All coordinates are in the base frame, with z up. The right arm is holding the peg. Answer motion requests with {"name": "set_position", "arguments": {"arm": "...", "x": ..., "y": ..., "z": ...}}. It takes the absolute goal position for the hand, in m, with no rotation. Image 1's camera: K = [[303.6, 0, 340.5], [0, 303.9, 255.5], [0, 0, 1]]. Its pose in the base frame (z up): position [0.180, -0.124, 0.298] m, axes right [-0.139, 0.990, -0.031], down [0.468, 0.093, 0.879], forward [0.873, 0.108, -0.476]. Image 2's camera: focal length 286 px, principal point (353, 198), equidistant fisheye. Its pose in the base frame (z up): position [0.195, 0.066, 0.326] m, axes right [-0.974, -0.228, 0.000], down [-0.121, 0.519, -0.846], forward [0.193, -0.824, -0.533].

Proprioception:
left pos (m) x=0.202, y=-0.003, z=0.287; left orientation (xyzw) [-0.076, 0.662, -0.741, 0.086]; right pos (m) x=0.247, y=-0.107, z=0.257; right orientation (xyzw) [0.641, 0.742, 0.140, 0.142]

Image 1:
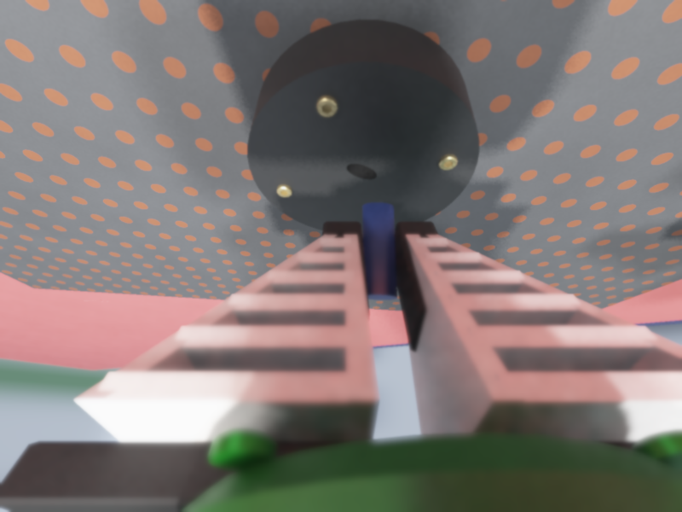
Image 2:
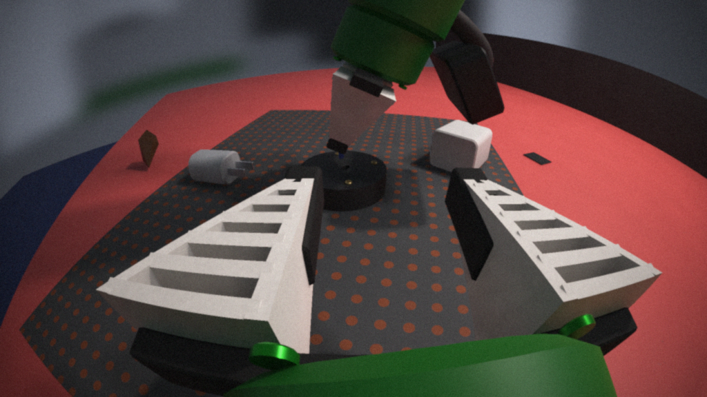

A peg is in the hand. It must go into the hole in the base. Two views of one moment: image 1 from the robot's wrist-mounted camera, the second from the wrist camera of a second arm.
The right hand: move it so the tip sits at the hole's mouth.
{"name": "set_position", "arguments": {"arm": "right", "x": 0.246, "y": -0.112, "z": 0.246}}
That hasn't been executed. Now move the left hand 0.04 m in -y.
{"name": "set_position", "arguments": {"arm": "left", "x": 0.202, "y": -0.043, "z": 0.287}}
